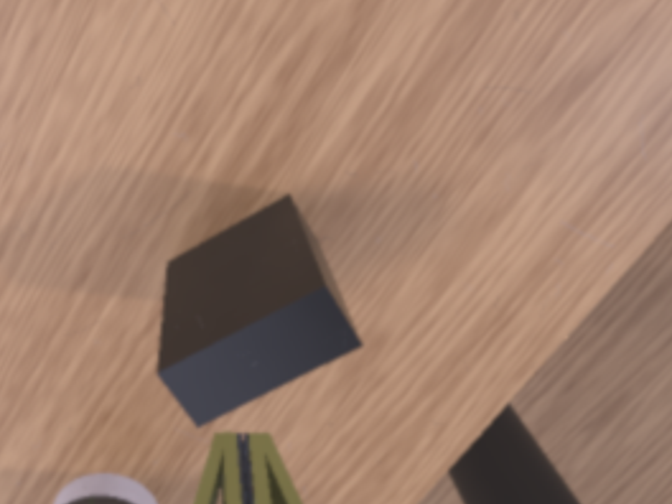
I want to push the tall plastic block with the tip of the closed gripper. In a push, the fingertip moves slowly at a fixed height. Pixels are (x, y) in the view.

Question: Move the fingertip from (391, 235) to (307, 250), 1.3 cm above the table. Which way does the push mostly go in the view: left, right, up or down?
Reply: left

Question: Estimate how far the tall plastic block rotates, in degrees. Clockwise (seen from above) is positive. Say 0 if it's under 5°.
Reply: 0
